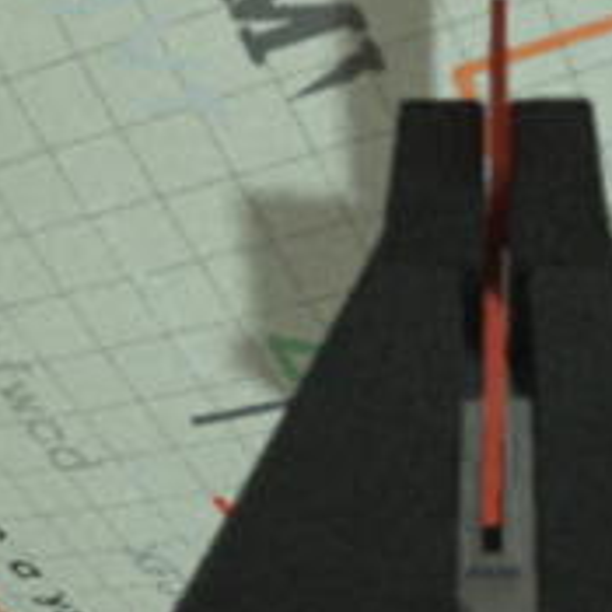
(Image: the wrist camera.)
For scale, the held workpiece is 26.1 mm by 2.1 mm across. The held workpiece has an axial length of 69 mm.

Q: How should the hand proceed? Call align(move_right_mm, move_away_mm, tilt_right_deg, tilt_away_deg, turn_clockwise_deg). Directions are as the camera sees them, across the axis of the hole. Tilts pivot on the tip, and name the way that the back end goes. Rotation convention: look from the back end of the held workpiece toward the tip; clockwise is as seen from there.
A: align(0.3, 0.0, 0, 0, 0)
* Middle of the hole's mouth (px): (492, 482)
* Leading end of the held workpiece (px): (490, 455)
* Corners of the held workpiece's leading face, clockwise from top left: (484, 392), (498, 392), (498, 524), (482, 524)
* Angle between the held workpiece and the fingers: 90.4 degrees
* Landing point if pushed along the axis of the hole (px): (490, 482)
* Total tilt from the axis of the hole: 0.2 degrees
